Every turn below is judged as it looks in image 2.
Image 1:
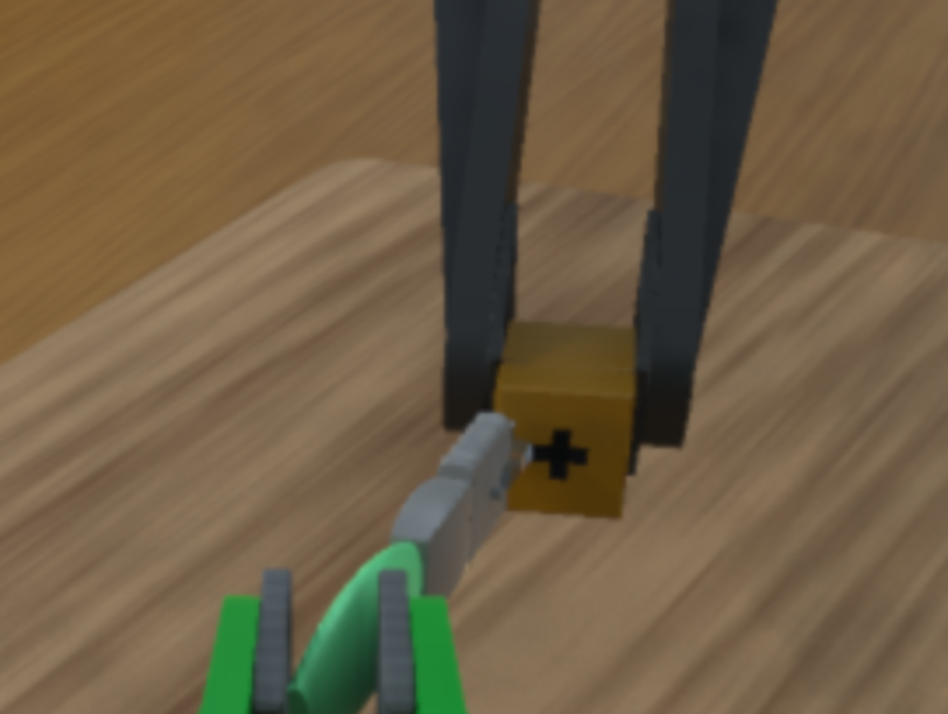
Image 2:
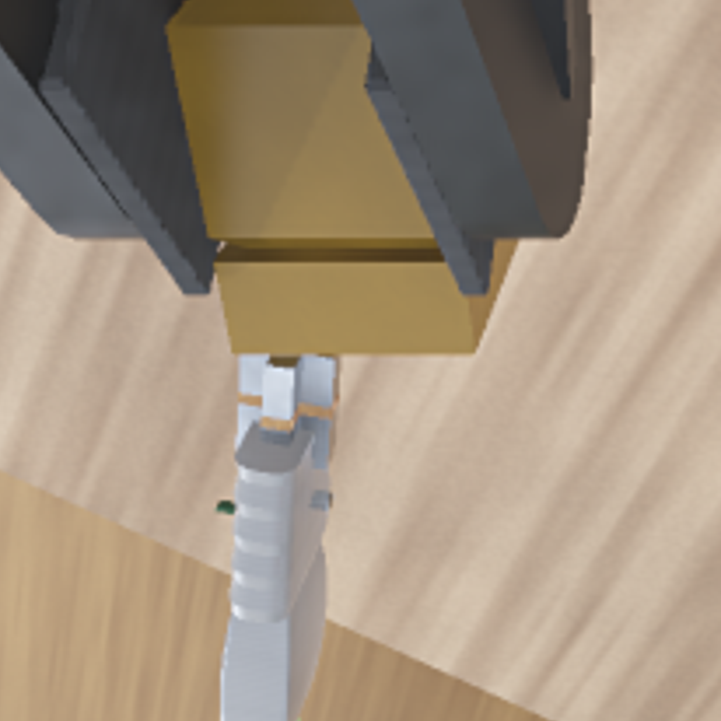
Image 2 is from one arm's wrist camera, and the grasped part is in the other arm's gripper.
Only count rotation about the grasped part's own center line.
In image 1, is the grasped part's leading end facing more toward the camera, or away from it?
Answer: Away

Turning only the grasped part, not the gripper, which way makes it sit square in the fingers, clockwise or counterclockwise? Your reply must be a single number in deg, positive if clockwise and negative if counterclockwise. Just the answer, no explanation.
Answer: 0

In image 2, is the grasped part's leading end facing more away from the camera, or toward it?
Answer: Toward
